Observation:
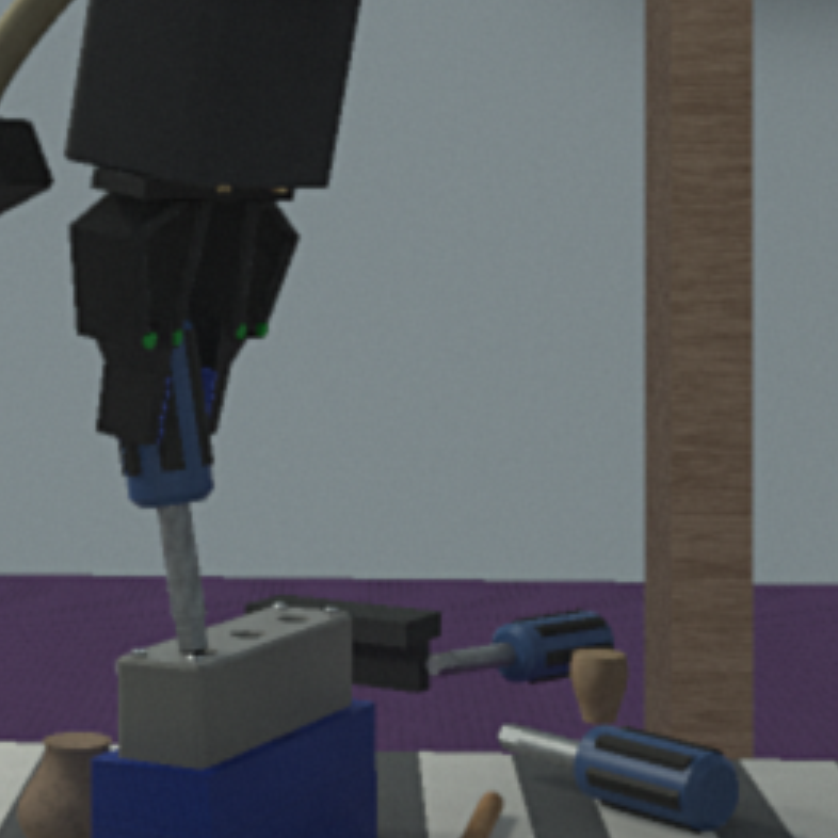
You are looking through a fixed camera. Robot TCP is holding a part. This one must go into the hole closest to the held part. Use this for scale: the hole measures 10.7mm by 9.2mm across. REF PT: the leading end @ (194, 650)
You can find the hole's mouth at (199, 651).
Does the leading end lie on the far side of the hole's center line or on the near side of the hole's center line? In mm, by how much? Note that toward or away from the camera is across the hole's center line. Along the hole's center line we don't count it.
Unclear from this view: somewhere between 16.0 mm to the near side and 5.0 mm to the far side. I'd look again from closer, or from another side.

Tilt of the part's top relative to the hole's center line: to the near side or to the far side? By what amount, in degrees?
5 degrees to the far side

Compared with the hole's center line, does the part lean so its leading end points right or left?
Right

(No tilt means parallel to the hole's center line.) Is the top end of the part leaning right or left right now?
Left

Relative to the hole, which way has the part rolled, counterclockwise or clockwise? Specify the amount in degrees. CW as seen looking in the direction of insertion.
Can't tell exactly from this view: probably between 15 degrees clockwise and 30 degrees counterclockwise. I'd look again from closer, or from another side.

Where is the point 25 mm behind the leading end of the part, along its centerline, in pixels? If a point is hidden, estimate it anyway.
(181, 565)

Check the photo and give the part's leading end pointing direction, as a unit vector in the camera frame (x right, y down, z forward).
[0.14, 0.99, -0.05]

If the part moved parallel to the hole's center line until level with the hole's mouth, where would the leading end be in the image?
(194, 653)

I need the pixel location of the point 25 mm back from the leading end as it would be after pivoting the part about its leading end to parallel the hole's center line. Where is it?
(193, 565)
